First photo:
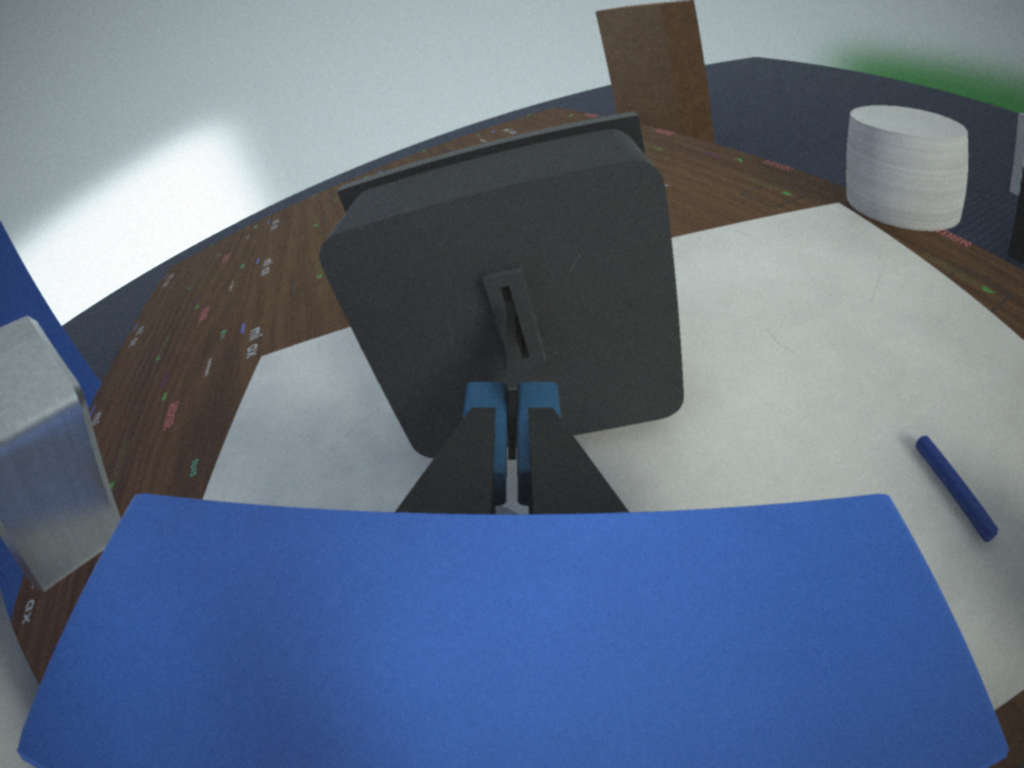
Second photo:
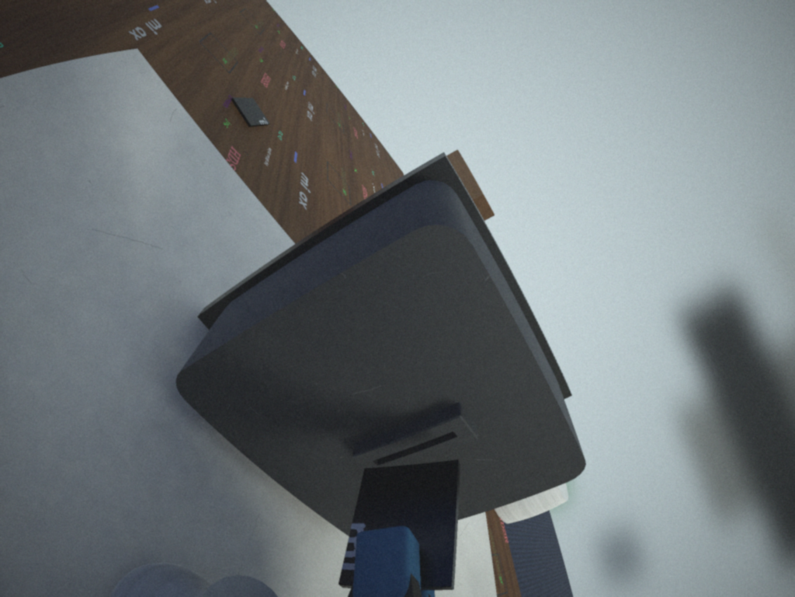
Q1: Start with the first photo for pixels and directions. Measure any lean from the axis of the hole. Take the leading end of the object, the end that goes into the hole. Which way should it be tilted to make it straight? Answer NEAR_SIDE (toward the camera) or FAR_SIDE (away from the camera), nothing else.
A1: FAR_SIDE
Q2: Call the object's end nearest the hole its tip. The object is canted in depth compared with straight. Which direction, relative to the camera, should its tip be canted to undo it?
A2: Away from the camera
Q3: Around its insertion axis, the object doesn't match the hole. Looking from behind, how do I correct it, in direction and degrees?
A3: Counter-clockwise by 14°
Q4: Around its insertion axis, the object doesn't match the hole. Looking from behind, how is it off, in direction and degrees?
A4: Clockwise by 14°
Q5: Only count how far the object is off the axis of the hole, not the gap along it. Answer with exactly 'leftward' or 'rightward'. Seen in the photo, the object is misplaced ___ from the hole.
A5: leftward
